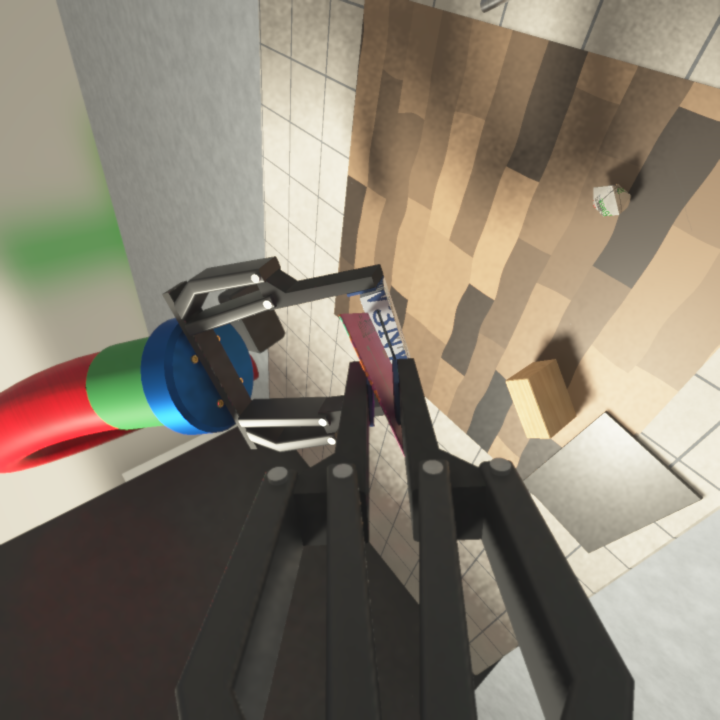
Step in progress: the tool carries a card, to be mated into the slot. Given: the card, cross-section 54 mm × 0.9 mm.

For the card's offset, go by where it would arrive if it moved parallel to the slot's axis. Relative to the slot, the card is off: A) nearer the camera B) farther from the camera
A
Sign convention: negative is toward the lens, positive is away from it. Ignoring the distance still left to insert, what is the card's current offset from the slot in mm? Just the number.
-2.3
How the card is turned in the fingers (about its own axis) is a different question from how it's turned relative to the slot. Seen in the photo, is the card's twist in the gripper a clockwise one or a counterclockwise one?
It's a counterclockwise twist.
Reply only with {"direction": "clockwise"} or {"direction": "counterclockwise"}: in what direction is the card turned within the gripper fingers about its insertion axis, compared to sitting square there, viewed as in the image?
{"direction": "counterclockwise"}
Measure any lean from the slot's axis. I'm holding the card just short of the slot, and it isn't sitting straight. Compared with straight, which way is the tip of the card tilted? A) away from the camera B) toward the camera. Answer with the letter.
A
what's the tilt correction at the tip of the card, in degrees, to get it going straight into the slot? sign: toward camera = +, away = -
+22°
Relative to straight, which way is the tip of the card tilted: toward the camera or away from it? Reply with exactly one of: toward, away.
away
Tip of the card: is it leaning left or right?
Right.
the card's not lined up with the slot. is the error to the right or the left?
to the left
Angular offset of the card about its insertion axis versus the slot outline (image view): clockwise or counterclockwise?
counterclockwise
